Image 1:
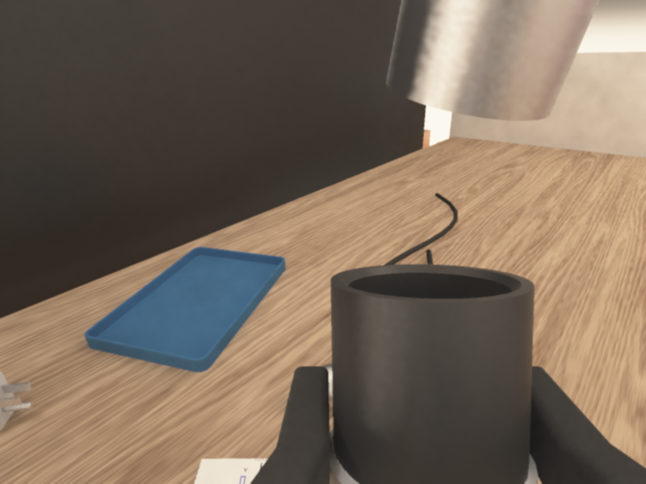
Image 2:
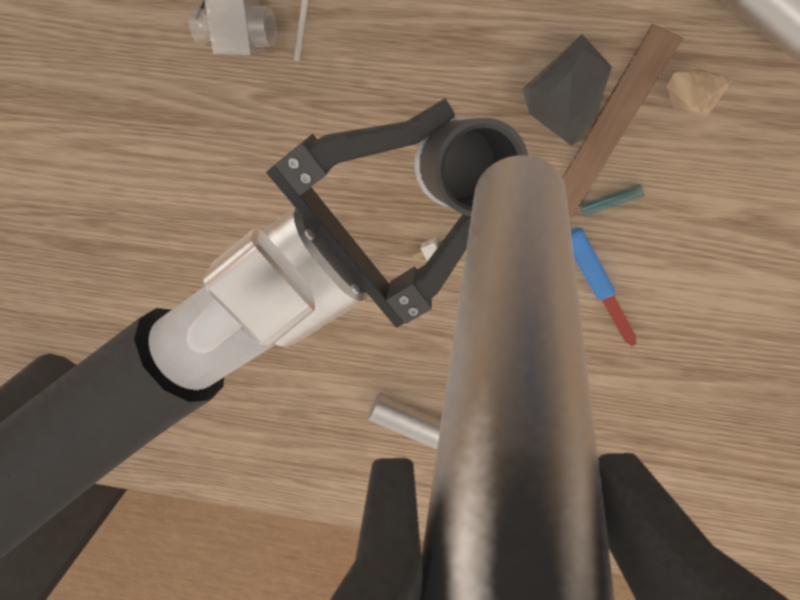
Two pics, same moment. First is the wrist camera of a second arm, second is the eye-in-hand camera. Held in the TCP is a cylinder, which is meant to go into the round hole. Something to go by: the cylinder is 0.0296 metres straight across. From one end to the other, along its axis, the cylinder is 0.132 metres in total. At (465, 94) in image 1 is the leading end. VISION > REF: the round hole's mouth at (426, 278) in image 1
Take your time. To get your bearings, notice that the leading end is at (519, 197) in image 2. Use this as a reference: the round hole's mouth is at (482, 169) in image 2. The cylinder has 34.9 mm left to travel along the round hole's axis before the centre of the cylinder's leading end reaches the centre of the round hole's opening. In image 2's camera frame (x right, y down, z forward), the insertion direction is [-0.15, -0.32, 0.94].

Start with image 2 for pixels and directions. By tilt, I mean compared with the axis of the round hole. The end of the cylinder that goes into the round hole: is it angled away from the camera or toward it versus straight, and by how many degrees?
Away from the camera, 13°

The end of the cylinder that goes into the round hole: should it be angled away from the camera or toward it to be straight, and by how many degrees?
Toward the camera, 13°

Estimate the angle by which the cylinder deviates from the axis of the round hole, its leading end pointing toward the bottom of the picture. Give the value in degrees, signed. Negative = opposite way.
-27

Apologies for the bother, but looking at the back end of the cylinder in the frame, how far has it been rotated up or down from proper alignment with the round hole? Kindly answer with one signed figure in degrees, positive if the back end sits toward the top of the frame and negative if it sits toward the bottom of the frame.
-27°

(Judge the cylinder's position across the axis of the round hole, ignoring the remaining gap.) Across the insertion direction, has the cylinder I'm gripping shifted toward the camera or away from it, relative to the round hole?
It has shifted away from the camera.

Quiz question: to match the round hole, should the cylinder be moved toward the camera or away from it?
Toward it

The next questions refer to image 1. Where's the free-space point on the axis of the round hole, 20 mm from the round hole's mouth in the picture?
(426, 177)

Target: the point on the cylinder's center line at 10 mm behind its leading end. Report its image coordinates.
(483, 33)

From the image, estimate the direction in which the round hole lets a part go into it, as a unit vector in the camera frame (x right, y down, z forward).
[0.02, 1.00, 0.09]

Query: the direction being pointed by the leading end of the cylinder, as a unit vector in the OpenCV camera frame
[-0.11, 0.82, 0.56]

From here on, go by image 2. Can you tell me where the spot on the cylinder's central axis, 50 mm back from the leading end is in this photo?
(517, 295)

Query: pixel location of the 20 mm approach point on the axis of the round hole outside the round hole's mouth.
(499, 173)

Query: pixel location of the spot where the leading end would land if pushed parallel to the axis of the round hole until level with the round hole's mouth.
(486, 186)

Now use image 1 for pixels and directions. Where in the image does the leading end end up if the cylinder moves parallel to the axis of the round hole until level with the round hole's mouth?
(462, 280)

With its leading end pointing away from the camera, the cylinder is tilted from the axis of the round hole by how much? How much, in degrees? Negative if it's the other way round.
26
